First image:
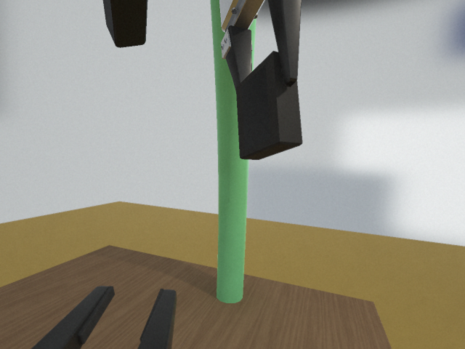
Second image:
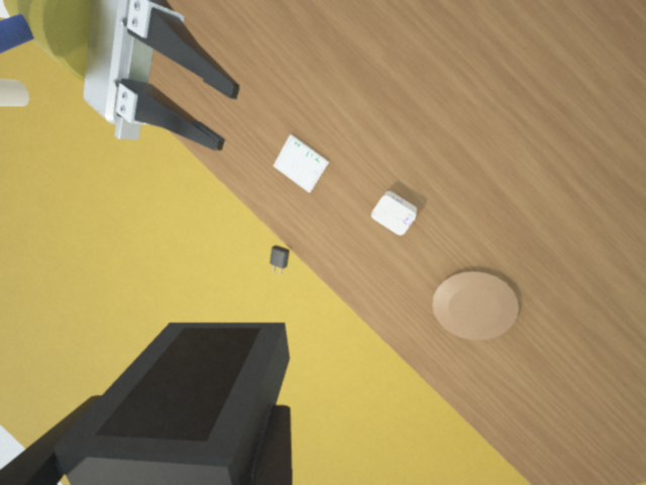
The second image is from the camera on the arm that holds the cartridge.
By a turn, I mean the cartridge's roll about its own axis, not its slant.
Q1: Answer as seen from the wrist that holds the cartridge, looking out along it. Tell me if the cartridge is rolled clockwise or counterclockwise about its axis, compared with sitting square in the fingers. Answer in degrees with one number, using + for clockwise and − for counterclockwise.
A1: -5
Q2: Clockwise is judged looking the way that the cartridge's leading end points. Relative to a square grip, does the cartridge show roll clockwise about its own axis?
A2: No
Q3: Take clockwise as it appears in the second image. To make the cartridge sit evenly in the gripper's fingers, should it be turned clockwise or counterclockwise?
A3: Clockwise
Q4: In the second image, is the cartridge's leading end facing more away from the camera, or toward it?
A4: Away
